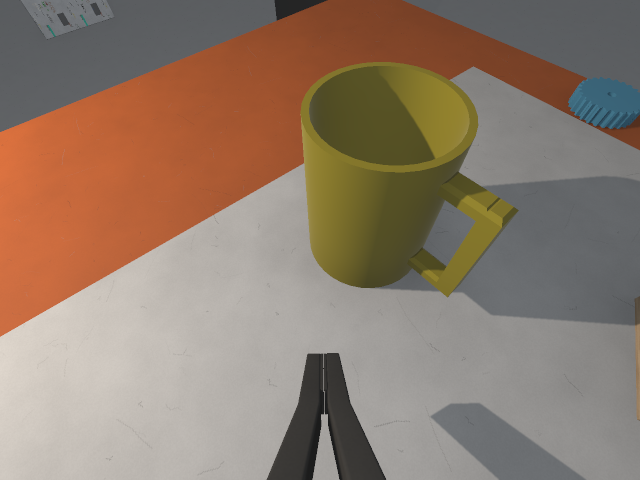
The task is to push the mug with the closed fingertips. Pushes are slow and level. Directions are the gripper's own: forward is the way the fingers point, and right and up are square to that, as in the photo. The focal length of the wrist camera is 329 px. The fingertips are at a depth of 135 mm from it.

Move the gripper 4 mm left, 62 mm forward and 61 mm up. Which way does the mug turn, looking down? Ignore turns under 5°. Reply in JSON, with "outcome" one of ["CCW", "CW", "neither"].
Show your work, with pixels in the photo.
The push goes from (323, 364) to (312, 201).
In the photo, it goes mostly up.
The center of mass is at (380, 202).
The push's line passes left of the center of mass.
Pushing up, left of the center of mass, turns it clockwise.
Answer: {"outcome": "CW"}
